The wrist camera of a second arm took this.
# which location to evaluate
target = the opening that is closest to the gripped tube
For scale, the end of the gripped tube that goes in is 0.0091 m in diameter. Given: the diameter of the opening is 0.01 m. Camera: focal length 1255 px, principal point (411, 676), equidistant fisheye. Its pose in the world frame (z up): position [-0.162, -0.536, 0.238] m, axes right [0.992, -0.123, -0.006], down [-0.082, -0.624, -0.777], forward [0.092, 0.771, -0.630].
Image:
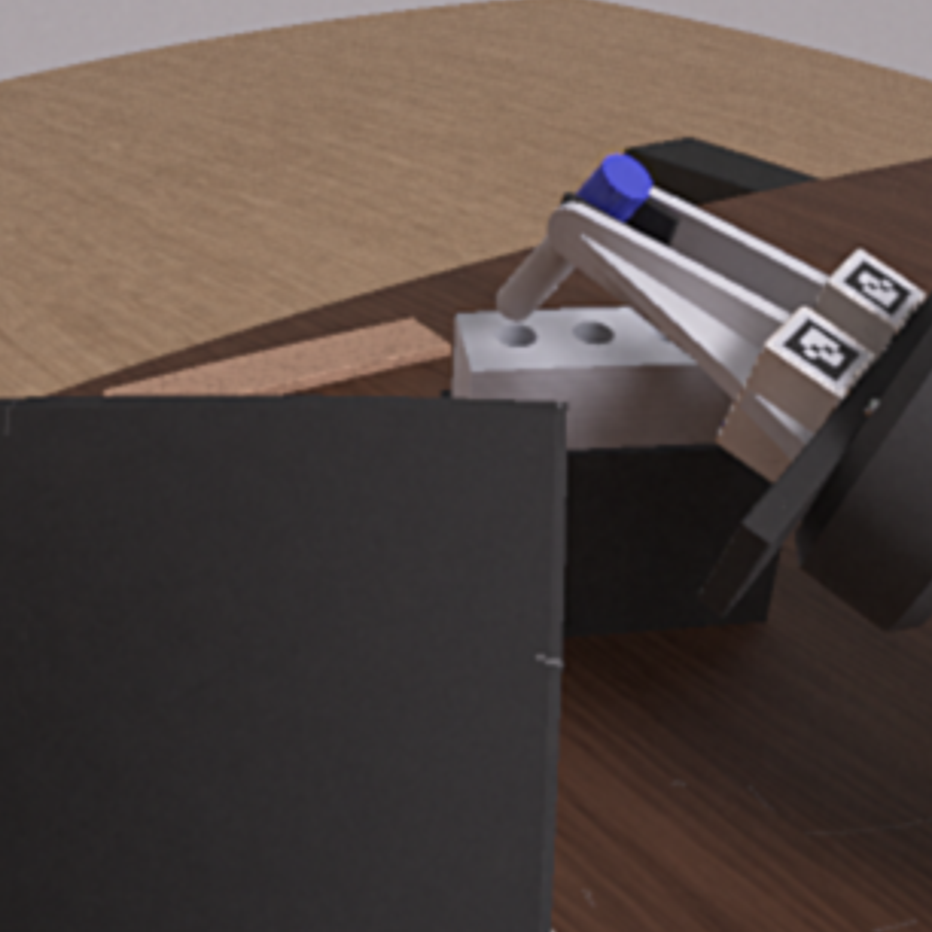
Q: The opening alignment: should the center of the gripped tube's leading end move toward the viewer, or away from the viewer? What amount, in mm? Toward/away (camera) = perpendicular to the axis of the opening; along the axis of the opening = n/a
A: Away, 0.9 mm

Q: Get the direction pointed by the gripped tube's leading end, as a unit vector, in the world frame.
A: [-0.34, 0.53, -0.78]

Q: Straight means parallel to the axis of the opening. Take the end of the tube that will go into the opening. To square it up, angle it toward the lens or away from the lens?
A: Toward the lens

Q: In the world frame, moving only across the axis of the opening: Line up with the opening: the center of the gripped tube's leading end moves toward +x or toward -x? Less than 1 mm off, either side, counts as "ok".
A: +x

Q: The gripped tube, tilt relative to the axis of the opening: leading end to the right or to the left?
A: Left

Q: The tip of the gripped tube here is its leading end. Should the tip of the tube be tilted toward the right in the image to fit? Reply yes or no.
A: yes

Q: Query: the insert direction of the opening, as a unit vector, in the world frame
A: [0.00, 0.20, -0.98]
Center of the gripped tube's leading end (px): (511, 307)
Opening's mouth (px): (516, 335)
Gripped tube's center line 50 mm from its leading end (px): (626, 177)
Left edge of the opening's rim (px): (494, 333)
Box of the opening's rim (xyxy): [494, 323, 537, 347]
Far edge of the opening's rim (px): (517, 323)
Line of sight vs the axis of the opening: 55.6 degrees
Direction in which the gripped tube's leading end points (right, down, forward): [-0.40, 0.30, 0.87]
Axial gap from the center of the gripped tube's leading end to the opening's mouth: 8.4 mm
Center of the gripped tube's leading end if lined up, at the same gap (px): (518, 305)
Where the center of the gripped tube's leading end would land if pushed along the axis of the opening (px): (509, 337)
